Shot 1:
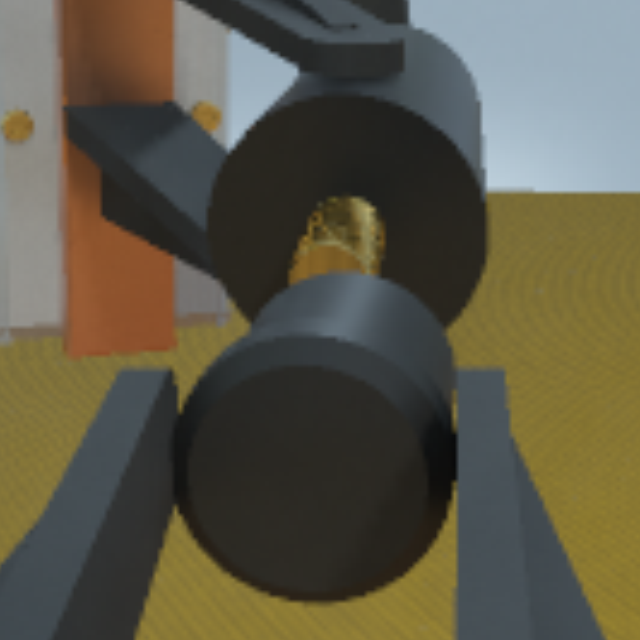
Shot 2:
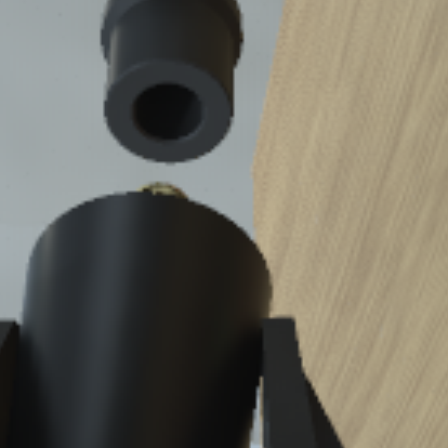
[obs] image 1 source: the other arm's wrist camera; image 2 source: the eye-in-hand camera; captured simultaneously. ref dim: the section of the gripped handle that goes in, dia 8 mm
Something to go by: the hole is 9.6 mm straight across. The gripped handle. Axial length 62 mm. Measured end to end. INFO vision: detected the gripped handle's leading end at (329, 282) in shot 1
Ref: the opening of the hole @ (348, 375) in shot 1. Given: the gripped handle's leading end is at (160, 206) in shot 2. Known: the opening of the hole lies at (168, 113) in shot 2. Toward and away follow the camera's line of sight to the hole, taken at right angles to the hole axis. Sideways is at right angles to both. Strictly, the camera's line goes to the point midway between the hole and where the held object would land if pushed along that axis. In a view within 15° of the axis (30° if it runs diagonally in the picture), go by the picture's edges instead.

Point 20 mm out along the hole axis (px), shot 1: (376, 305)
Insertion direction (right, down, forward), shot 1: [-0.08, 0.29, -0.95]
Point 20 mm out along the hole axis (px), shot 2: (164, 205)
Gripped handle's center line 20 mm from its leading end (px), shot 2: (145, 316)
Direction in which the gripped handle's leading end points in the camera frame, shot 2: [0.05, -0.66, 0.75]
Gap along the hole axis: 26 mm
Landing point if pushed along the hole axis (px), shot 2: (166, 83)
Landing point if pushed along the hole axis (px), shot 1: (287, 370)

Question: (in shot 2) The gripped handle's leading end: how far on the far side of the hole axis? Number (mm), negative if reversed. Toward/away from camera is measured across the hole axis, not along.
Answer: -5

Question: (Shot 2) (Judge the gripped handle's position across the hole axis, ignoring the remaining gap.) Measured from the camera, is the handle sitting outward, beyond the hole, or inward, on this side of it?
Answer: Inward

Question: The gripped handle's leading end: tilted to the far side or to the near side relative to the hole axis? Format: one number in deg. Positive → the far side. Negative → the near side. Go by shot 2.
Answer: 0.7

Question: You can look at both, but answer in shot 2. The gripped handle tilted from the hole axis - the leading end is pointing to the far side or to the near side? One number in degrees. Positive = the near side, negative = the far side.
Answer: -0.7

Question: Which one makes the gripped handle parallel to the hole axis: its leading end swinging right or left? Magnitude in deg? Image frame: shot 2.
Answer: 3.1° left

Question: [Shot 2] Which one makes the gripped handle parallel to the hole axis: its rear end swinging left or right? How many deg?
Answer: 3.1° right

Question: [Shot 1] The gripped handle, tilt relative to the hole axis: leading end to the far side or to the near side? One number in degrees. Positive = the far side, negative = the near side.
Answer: 2.4

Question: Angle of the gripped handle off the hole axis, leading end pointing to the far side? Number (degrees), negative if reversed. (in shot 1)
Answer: 2.4
